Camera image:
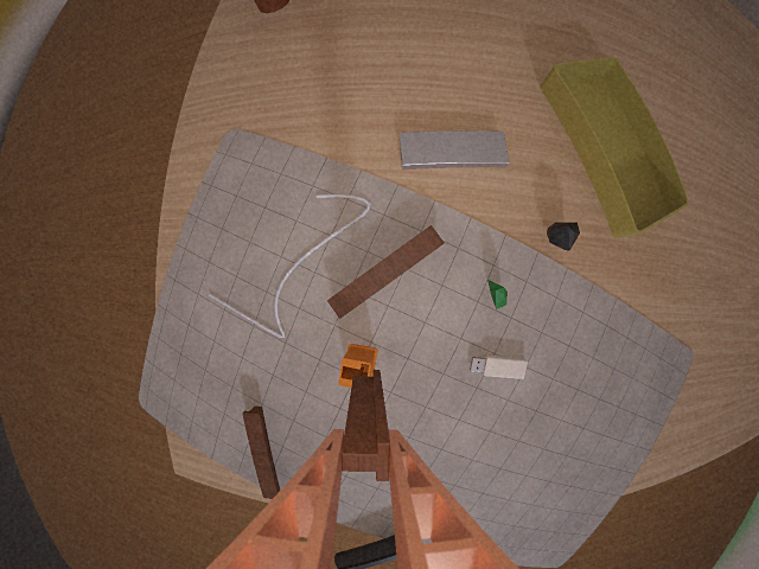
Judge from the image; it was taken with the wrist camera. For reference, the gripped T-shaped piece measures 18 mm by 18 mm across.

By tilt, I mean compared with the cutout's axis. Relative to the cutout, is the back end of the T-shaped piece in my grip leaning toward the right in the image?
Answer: Yes

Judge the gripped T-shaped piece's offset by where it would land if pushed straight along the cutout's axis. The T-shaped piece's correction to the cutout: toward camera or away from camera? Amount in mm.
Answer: Away from camera, 3.9 mm.

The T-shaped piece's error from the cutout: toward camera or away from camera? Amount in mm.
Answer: Toward camera, 3.9 mm.
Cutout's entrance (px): (354, 374)
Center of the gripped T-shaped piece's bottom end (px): (366, 381)
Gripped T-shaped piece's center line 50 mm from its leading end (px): (366, 410)
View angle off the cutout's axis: 19°
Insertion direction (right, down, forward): [0.08, -0.02, 1.00]
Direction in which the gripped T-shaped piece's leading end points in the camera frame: [-0.01, -0.01, 1.00]
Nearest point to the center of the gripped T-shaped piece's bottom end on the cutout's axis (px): (351, 381)
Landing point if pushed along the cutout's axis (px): (368, 374)
